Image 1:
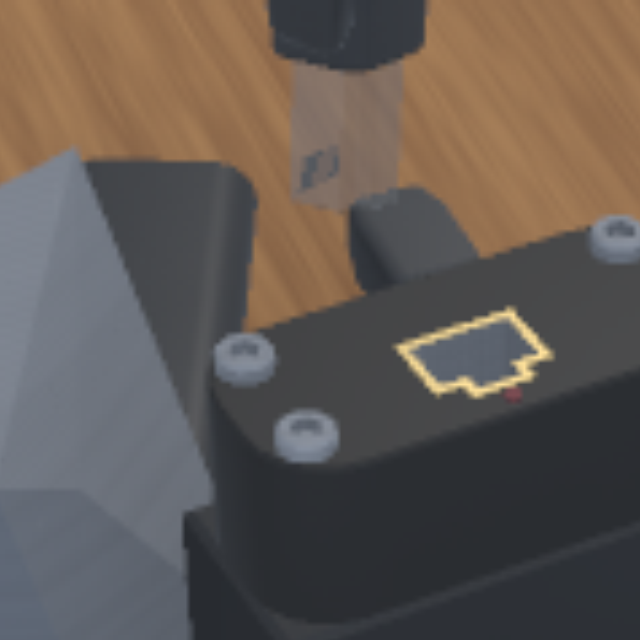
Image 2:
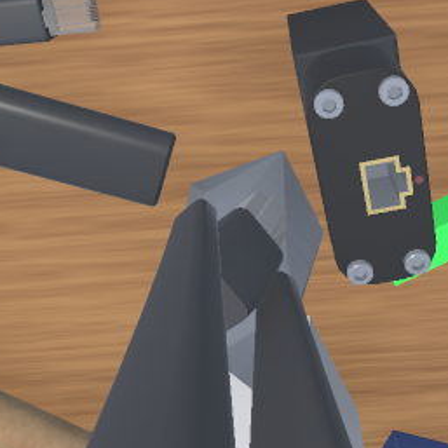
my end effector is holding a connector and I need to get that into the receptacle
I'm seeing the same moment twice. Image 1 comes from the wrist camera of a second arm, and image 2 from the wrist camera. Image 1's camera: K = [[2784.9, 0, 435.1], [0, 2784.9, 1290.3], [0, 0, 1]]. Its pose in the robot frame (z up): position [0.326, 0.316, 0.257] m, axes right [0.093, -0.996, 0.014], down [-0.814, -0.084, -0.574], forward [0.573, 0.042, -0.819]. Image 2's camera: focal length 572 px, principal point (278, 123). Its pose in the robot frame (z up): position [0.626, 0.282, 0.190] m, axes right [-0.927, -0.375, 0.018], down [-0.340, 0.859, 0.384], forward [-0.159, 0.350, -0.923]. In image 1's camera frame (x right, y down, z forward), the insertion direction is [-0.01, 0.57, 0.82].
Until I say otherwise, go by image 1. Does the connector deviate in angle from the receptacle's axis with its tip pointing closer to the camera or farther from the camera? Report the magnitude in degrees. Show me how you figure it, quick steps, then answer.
If it were straight, the connector would be seen about 57° from end-on
It's seen about 73° from end-on
Its tail end leans 73 - 57 = 16° farther from the camera, so its tip points closer to the camera
=> 16° closer

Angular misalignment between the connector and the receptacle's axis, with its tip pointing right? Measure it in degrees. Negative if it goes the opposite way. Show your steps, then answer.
Tip at (343, 195)
10 mm back along its center line: (346, 100)
If it were straight, that would be at (342, 111)
The difference has a component of 4.0 px right
At about 9.25 px/mm, that's 4.0 / 9.25 = 0.4 mm
Its tail end leans asin(0.4 / 10) = 2° that way, so its tip points left
=> -2

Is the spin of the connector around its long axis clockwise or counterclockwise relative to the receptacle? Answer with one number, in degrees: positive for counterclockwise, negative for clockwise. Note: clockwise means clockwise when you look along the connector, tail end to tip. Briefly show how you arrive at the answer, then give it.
Across its tip, its midline runs from (310, 186) to (376, 203)
Matched to the receptacle, that would run from (325, 183) to (361, 207)
So it's rolled about 30° counterclockwise
=> 30

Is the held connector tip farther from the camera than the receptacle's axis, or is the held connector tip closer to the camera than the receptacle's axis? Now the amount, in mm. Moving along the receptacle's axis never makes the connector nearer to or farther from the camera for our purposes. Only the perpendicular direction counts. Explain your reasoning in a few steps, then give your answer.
Image 1: tip at (343, 195), receptacle at (473, 351)
Image 2: tip at (264, 215), receptacle at (382, 185)
Let g be the gap along the axis, d the offset away from image 1's camera, and s the offset to the right in image 1
s ≈ -14.3 mm
In image 1 it looks 16.0 mm out along the axis: 0.81 g + 0.59 d + 0.02 s = 16.0
In image 2 it looks -2.8 mm out along the axis: 0.51 g - 0.54 d - 0.67 s = -2.8
Solving: g = 2.0 mm, d = 24.8 mm
=> 24.8 mm farther
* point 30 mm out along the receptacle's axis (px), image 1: (481, 89)
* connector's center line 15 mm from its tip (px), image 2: (245, 244)
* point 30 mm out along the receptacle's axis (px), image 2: (412, 263)
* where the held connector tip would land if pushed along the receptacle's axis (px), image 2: (264, 211)
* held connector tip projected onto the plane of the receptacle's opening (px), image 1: (343, 210)
